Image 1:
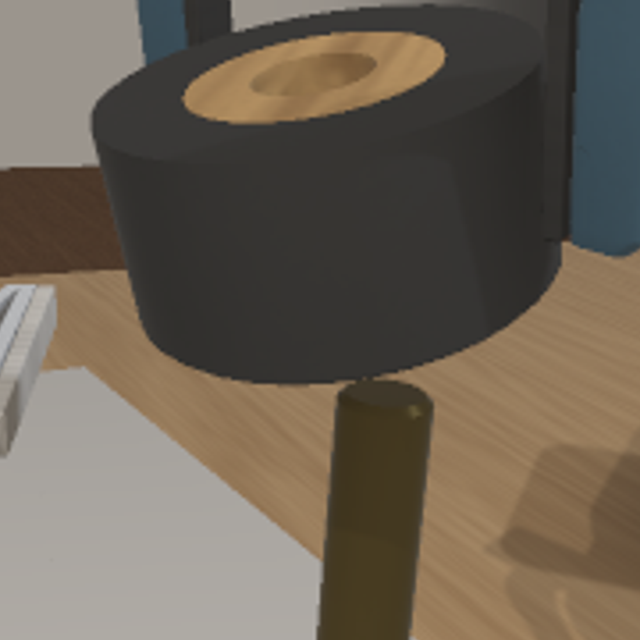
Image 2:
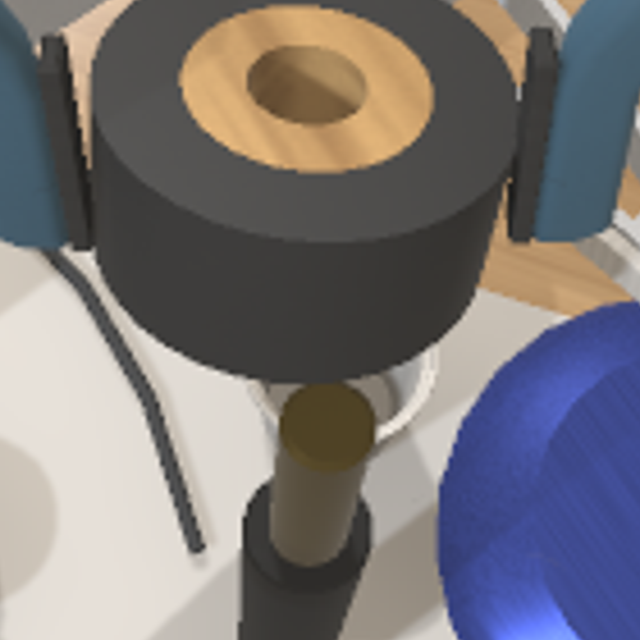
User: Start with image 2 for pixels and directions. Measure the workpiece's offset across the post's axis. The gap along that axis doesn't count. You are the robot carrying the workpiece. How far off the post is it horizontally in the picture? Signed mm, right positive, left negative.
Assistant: -6.2 mm

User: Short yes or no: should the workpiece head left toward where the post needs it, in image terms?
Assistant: No

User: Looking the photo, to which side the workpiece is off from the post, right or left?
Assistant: Left

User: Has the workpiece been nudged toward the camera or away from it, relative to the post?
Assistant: Away from it

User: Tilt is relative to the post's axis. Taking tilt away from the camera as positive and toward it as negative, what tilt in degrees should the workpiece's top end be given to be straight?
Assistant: -17°

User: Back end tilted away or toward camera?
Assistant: away

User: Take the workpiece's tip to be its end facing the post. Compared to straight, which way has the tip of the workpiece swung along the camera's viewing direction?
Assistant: Toward the camera
